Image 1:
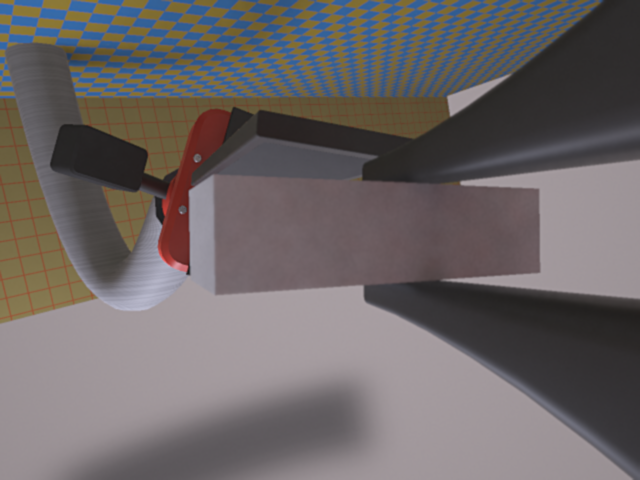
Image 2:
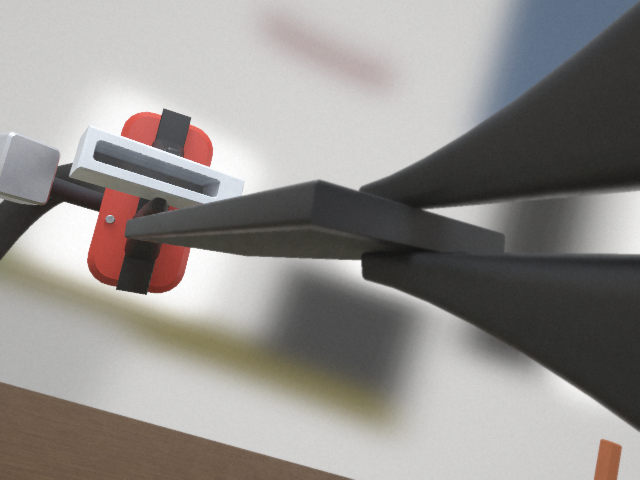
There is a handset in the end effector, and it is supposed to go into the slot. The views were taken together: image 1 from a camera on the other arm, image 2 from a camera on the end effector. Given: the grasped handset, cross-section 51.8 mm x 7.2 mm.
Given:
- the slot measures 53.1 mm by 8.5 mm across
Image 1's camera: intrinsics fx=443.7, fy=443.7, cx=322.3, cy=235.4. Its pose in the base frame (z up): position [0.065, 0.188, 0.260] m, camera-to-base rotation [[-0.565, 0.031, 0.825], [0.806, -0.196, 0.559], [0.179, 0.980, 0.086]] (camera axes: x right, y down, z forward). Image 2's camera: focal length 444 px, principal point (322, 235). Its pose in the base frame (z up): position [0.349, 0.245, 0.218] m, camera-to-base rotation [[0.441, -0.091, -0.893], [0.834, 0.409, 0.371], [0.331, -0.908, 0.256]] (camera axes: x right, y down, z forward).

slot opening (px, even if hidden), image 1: (323, 233)
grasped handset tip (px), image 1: (346, 138)
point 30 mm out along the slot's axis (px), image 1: (282, 234)
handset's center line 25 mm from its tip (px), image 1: (312, 153)
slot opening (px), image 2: (161, 171)
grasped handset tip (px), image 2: (192, 239)
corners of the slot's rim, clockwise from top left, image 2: (97, 139), (220, 181), (216, 198), (92, 159)
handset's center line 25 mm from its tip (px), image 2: (216, 238)
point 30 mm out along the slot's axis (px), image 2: (184, 159)
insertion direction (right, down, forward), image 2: [-0.58, 0.02, 0.81]
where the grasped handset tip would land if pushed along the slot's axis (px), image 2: (179, 239)
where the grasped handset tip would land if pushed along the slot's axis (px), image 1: (375, 125)
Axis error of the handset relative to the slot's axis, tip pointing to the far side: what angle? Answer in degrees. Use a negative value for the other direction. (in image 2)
0
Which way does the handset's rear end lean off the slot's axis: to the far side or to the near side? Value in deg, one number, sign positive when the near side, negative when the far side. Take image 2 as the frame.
0
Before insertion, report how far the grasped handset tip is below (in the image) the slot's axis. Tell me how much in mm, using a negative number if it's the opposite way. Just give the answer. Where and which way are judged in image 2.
30.5
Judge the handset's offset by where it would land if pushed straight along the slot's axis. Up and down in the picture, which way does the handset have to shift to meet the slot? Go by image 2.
Up
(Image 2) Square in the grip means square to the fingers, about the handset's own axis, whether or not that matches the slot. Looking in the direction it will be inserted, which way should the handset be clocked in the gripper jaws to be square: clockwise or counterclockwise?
Counterclockwise
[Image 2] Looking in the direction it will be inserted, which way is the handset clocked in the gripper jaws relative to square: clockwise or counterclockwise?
Clockwise
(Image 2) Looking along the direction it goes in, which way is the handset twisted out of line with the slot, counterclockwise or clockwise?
It's twisted 5° counterclockwise out of line.
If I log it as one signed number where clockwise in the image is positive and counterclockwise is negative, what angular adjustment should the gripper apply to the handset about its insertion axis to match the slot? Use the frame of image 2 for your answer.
5°
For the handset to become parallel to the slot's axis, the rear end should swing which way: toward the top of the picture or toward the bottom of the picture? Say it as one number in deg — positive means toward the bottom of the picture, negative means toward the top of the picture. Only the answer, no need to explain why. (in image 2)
0
